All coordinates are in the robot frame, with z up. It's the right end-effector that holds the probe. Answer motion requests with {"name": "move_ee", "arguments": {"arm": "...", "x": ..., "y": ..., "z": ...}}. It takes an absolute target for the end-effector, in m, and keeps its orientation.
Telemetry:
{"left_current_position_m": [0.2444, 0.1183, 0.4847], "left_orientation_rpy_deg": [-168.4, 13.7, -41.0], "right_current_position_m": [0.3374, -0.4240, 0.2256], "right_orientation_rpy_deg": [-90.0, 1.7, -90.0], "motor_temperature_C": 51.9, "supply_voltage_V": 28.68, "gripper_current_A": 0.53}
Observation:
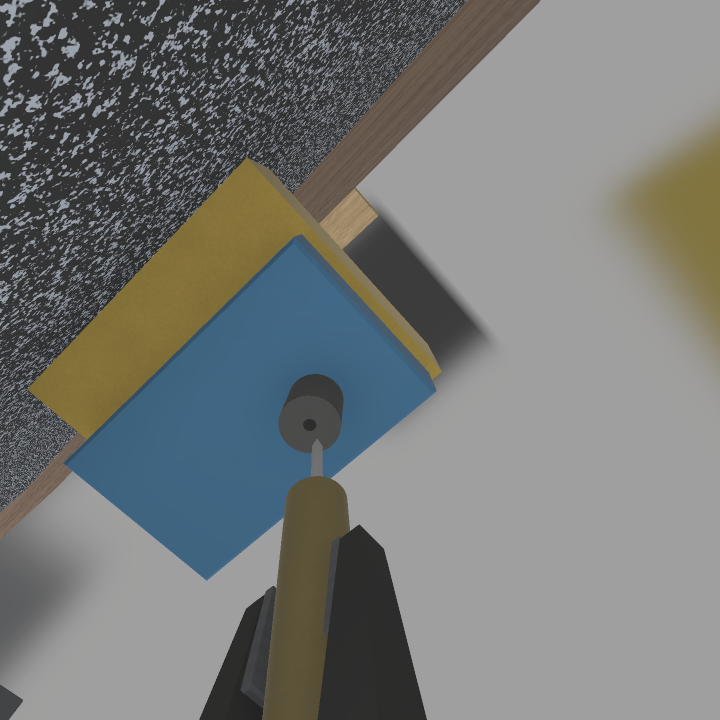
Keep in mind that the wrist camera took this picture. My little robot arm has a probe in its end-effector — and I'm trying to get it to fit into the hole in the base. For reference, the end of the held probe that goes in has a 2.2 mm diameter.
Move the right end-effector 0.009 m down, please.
{"name": "move_ee", "arguments": {"arm": "right", "x": 0.3374, "y": -0.4240, "z": 0.2166}}
